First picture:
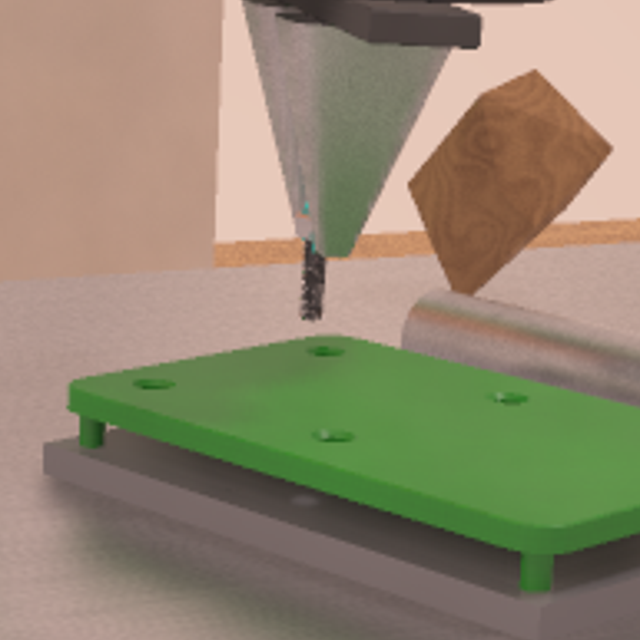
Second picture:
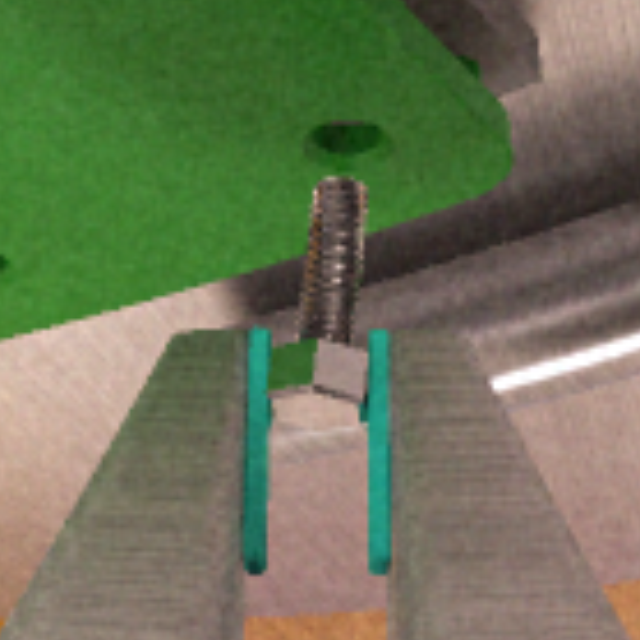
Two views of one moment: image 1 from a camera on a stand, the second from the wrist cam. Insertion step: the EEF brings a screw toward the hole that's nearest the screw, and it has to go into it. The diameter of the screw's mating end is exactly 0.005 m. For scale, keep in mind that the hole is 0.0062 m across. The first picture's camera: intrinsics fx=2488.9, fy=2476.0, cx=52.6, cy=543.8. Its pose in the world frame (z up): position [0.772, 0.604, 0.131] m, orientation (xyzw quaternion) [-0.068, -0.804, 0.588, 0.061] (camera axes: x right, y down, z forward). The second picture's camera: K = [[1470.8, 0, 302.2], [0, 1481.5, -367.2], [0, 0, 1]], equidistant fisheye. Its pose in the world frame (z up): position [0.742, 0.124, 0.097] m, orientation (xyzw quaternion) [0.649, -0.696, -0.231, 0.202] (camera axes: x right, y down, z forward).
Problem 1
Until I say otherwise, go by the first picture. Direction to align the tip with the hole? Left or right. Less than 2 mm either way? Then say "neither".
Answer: Right
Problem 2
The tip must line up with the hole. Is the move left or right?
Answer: Right
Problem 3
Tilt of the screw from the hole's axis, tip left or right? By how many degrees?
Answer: 1 degree left
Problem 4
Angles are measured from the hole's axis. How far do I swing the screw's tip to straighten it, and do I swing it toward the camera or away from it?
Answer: 5°, toward the camera
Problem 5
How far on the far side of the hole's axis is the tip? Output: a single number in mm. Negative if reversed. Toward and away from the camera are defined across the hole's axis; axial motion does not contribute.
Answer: -1.4
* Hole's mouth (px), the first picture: (325, 351)
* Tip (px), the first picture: (310, 317)
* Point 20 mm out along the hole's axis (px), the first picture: (330, 254)
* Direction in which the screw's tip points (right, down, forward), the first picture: [-0.02, 0.92, 0.39]
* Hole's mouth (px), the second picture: (347, 146)
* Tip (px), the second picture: (341, 190)
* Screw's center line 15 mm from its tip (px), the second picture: (324, 339)
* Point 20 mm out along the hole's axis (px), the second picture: (347, 335)
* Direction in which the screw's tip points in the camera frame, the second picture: [0.11, -0.58, 0.81]
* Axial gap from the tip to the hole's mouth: 7.3 mm
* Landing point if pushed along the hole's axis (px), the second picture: (341, 124)
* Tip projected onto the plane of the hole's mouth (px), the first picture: (308, 352)
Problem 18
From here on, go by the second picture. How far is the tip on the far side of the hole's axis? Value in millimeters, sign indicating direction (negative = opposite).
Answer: -3.6
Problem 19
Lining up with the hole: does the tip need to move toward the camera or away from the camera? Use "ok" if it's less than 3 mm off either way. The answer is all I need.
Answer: Away
